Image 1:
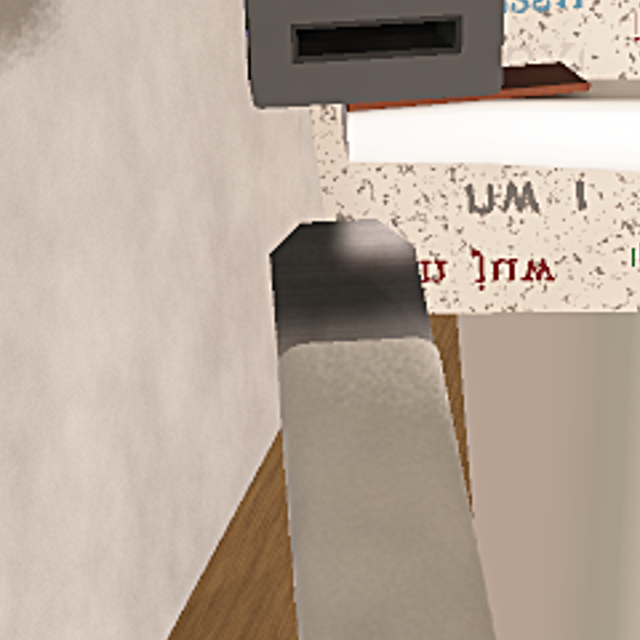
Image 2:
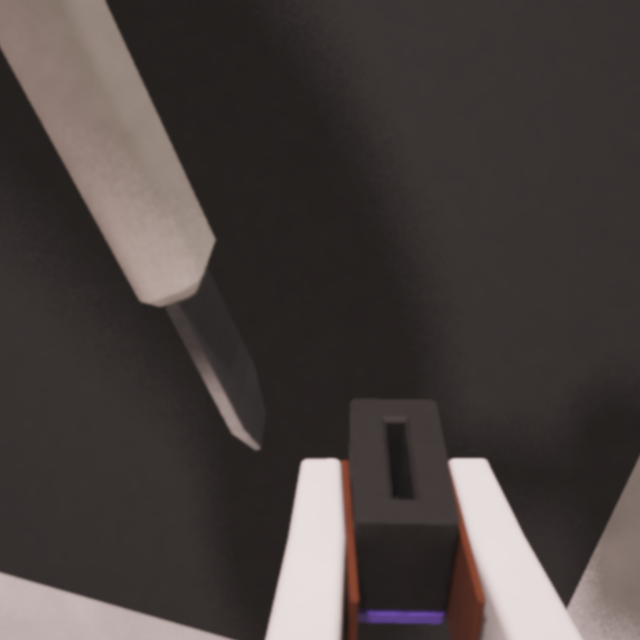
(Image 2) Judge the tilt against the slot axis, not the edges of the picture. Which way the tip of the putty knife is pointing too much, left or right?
It points too much to the right.

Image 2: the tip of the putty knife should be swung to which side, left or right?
left

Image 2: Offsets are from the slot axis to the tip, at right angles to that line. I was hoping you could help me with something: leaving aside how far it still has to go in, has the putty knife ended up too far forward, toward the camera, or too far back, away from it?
back

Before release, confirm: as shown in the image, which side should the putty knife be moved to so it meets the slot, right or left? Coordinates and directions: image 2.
Right
